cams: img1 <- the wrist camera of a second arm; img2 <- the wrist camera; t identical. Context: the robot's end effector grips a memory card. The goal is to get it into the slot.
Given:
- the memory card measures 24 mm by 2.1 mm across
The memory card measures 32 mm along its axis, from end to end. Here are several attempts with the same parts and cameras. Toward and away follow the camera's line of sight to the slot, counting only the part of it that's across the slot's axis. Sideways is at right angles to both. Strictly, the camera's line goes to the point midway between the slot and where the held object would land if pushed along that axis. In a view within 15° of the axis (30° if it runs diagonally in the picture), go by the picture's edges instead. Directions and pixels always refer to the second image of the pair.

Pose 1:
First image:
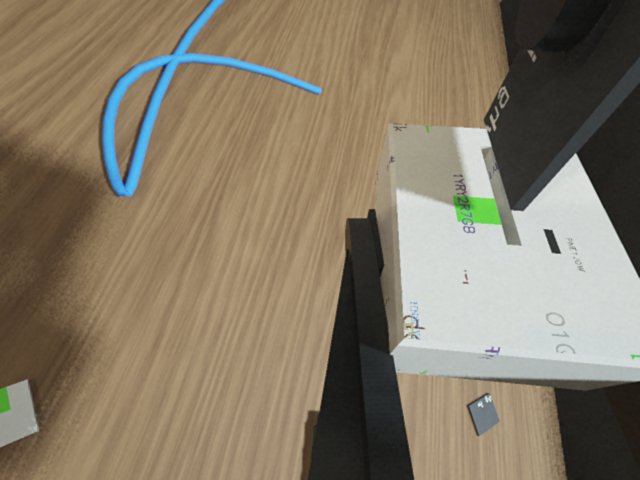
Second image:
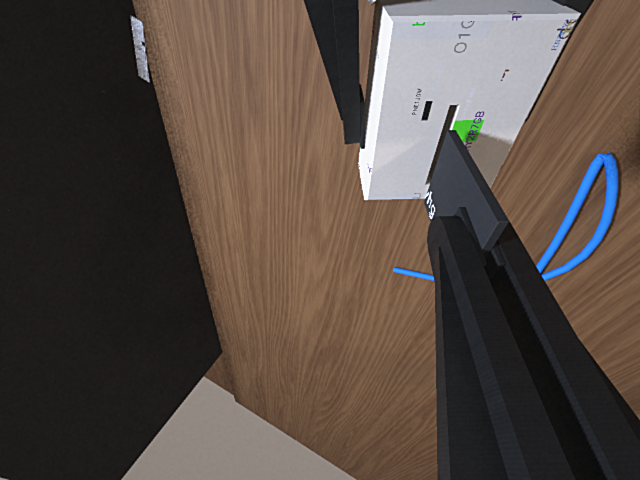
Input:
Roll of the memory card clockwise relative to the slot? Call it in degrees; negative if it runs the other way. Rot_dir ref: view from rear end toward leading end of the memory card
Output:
0

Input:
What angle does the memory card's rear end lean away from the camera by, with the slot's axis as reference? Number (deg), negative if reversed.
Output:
0

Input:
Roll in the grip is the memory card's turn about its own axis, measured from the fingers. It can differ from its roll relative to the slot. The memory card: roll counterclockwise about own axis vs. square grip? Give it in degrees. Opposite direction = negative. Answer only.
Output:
0

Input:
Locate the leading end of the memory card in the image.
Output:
(437, 169)

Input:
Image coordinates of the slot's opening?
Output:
(440, 149)

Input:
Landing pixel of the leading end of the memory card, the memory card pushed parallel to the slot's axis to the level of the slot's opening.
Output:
(435, 163)

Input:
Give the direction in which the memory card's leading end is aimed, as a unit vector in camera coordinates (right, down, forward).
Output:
[-0.02, -0.75, 0.66]

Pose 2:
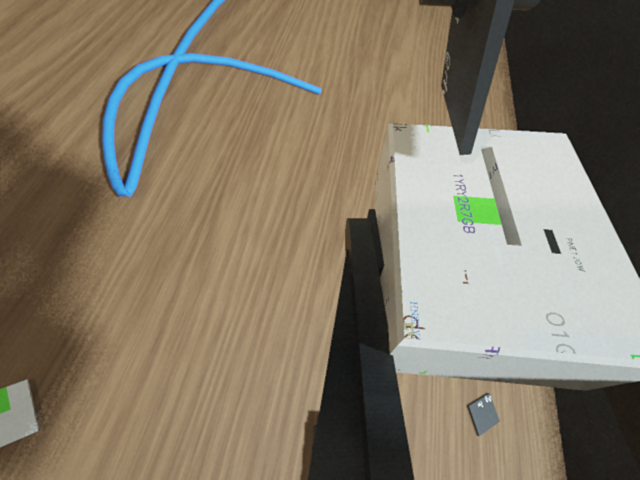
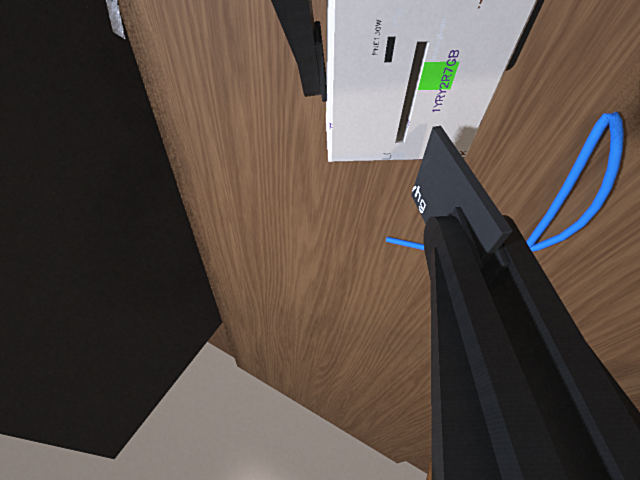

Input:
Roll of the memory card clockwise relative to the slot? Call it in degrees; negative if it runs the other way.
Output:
-1

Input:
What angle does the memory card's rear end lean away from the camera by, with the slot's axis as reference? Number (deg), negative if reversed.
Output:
6

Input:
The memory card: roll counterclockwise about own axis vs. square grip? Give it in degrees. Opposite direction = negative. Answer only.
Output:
1

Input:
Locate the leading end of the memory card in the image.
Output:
(423, 163)

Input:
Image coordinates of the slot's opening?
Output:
(409, 99)

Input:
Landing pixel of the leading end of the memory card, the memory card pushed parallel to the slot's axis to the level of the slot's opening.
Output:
(421, 156)

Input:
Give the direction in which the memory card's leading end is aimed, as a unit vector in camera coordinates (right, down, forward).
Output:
[-0.20, -0.81, 0.55]

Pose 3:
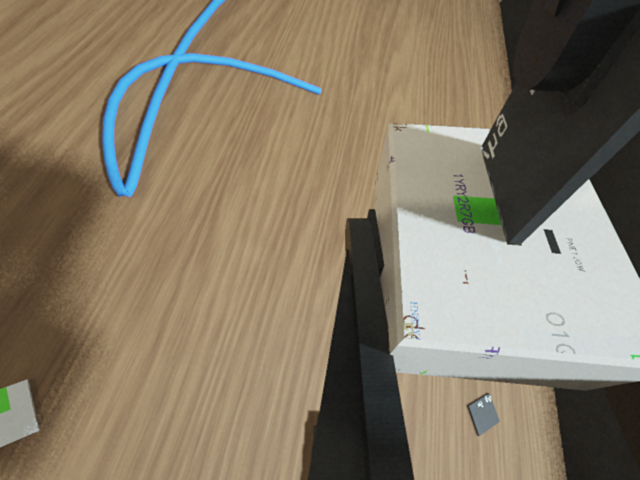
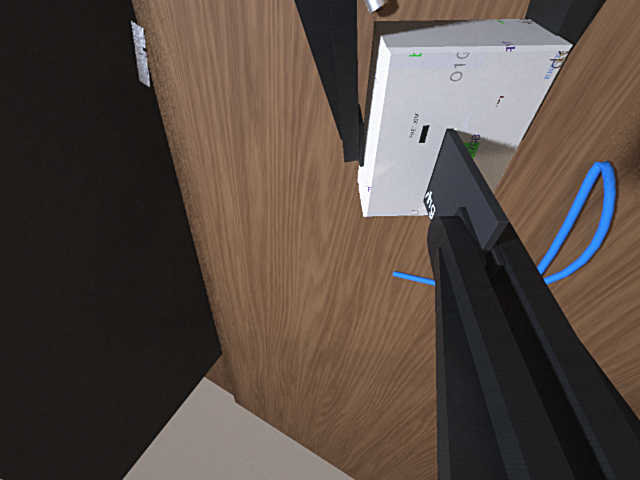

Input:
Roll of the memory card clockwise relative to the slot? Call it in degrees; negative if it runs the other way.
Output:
0

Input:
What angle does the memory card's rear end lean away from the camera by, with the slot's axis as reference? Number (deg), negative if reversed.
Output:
0

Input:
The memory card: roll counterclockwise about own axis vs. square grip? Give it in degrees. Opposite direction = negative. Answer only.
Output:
0

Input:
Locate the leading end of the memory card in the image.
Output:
(437, 169)

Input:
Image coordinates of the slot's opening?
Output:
(437, 169)

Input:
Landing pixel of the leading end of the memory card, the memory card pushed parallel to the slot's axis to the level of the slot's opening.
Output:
(437, 169)

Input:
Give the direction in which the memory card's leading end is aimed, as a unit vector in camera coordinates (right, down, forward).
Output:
[-0.02, -0.75, 0.66]

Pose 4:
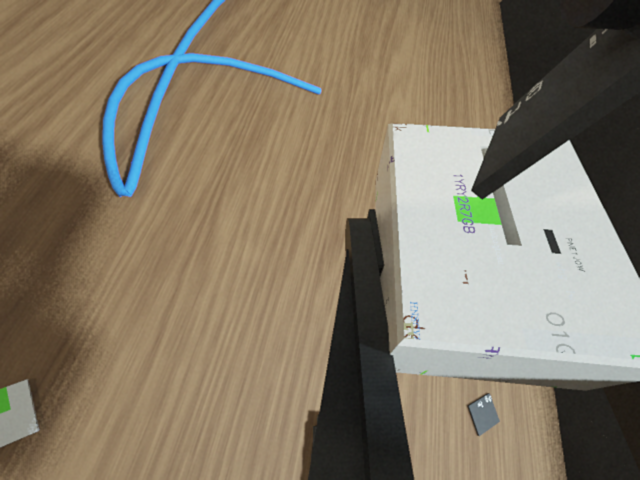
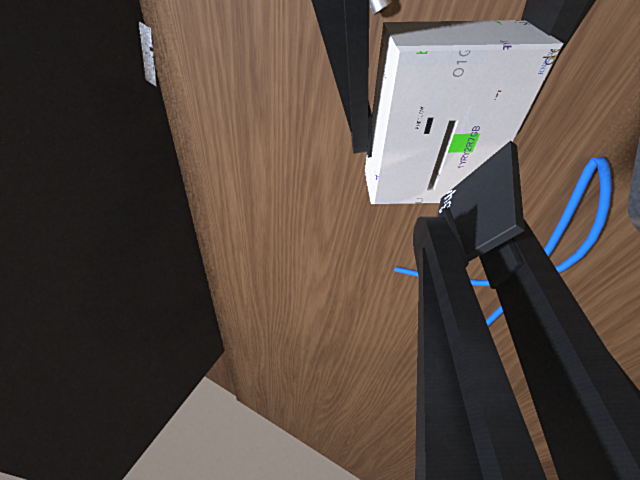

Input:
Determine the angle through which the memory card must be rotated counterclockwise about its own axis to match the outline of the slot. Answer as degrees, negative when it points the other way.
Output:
27

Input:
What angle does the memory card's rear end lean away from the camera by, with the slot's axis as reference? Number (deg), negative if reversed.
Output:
-15

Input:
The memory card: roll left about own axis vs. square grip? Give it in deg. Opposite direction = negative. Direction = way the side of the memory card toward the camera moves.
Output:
-27

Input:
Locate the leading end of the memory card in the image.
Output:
(474, 174)

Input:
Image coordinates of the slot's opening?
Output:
(441, 158)

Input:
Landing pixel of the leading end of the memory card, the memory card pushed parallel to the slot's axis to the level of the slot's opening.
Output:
(463, 153)

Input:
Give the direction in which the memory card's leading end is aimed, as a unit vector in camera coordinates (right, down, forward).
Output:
[0.36, -0.69, 0.63]
